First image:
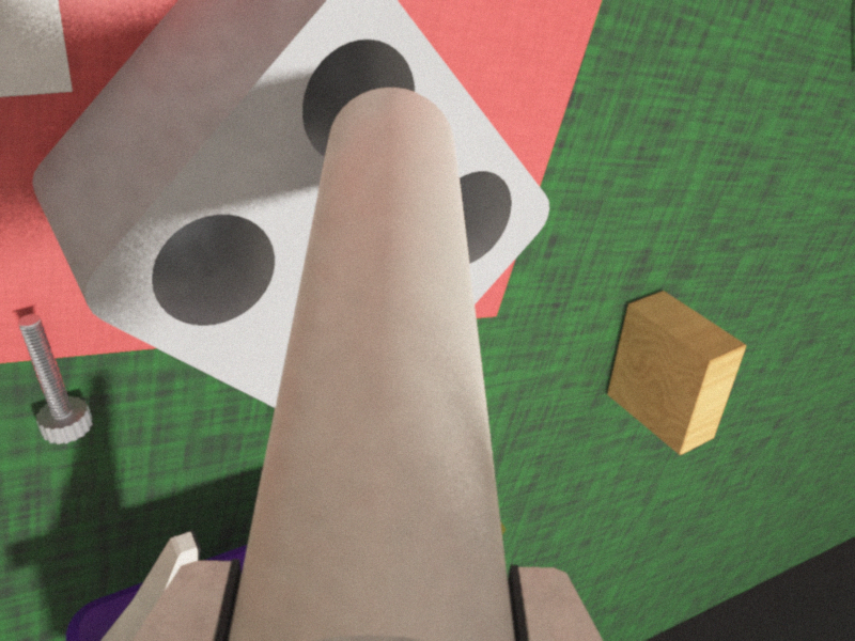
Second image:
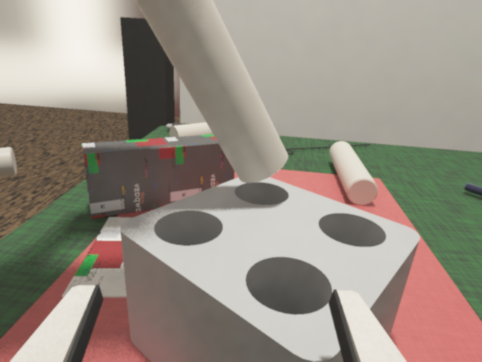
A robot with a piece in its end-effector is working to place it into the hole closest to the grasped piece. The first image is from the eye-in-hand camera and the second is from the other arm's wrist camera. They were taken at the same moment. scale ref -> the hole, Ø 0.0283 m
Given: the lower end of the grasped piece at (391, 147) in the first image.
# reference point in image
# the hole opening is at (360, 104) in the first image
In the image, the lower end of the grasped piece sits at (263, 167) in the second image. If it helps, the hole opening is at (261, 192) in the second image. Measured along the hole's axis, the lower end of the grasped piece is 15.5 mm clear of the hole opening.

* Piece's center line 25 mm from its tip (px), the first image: (389, 204)
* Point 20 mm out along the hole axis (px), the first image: (407, 136)
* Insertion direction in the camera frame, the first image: [-0.53, -0.51, 0.68]
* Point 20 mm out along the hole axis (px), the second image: (264, 156)
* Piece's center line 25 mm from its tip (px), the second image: (240, 124)
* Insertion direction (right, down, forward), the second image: [-0.06, 0.92, 0.39]
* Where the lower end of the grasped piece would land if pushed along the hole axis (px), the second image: (261, 196)
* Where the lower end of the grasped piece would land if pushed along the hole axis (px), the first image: (357, 122)
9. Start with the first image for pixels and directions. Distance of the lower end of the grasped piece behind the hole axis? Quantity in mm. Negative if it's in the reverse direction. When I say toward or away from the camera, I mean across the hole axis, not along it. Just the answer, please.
1.8
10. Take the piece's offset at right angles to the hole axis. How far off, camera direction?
1.8 mm too far from the camera.
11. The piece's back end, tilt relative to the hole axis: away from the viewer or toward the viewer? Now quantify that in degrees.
24.2° toward
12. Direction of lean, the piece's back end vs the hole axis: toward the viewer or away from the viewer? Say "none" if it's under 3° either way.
Toward
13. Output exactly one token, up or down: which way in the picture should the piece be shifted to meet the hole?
up
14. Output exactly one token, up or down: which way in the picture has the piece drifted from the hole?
down
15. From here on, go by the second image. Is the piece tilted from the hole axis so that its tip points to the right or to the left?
Right
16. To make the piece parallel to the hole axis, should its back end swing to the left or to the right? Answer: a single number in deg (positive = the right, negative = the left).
29.7
